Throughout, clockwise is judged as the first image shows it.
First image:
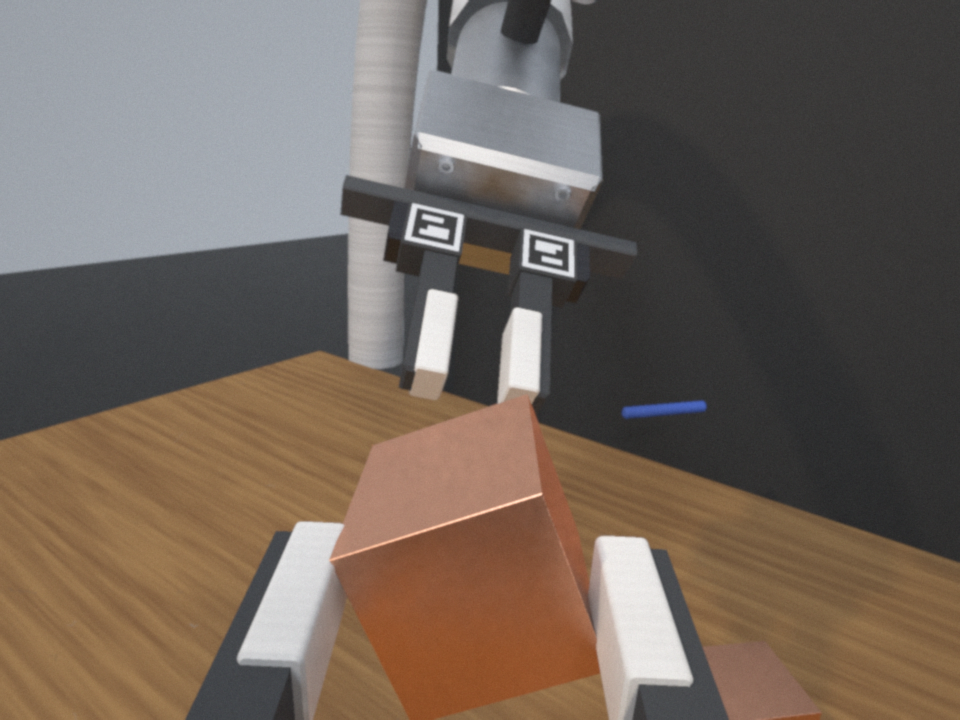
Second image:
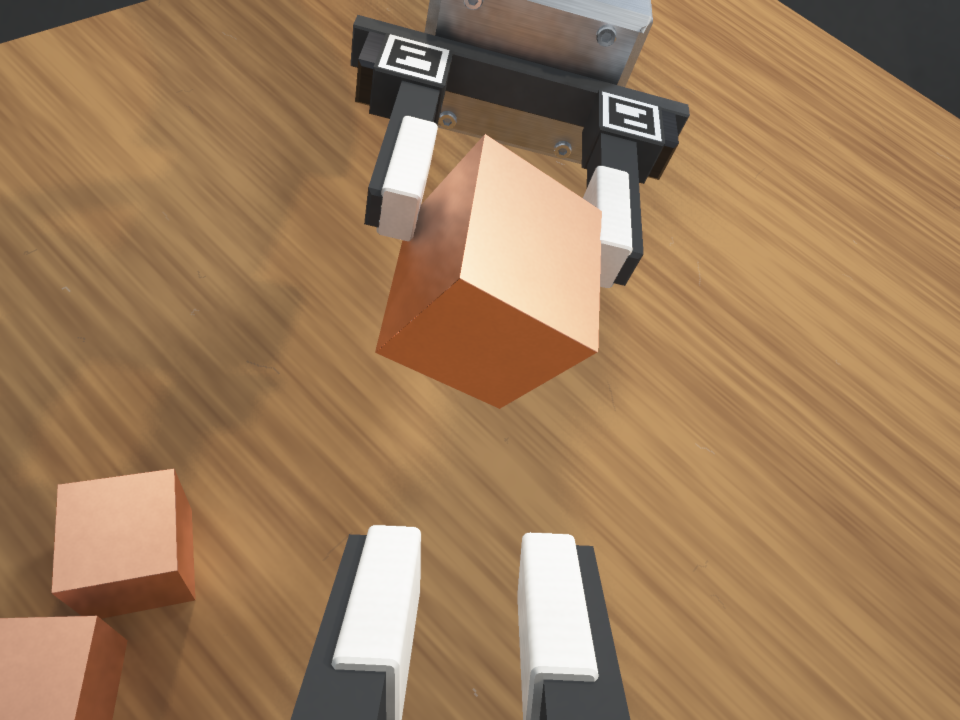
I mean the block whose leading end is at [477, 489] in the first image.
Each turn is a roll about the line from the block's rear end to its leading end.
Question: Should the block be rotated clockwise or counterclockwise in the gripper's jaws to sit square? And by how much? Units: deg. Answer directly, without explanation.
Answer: 23 degrees clockwise
